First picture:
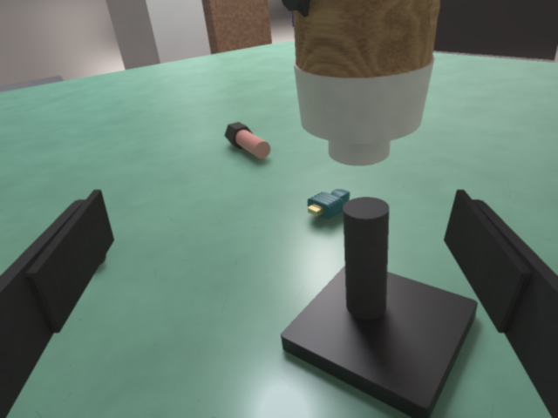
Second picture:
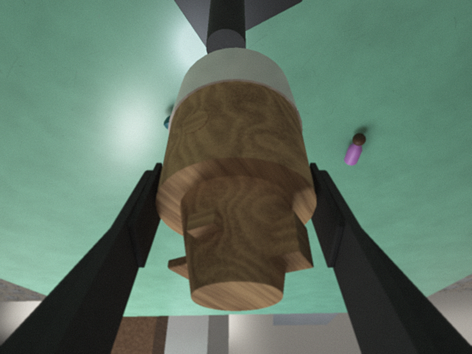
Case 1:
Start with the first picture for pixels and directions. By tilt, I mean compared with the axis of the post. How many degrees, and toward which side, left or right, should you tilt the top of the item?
3 degrees, left
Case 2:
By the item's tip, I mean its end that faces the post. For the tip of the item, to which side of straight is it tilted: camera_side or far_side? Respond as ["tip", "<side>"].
["tip", "far_side"]
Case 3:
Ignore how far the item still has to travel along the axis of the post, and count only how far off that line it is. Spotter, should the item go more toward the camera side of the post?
No
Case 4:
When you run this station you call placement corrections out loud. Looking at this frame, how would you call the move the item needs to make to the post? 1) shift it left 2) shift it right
2
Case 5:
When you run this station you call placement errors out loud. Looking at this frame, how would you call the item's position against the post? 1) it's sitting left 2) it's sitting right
1
